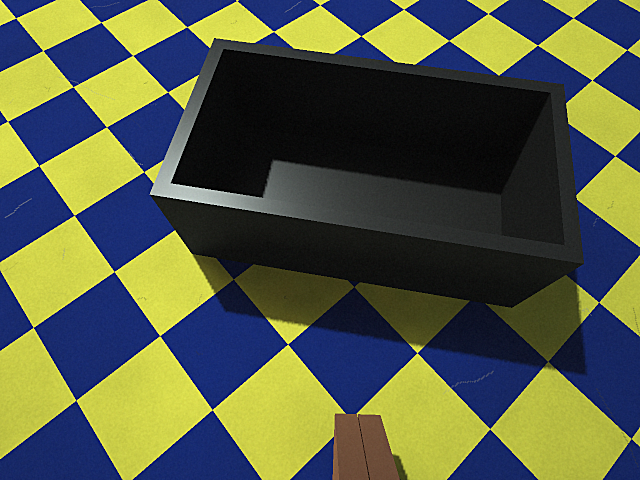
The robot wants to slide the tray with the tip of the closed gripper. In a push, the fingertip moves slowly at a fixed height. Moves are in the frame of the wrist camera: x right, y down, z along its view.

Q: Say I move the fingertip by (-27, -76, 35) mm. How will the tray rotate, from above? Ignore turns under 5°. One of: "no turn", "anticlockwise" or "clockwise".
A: clockwise

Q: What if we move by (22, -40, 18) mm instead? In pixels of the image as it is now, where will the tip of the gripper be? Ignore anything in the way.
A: (425, 285)

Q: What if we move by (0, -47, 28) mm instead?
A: (347, 259)
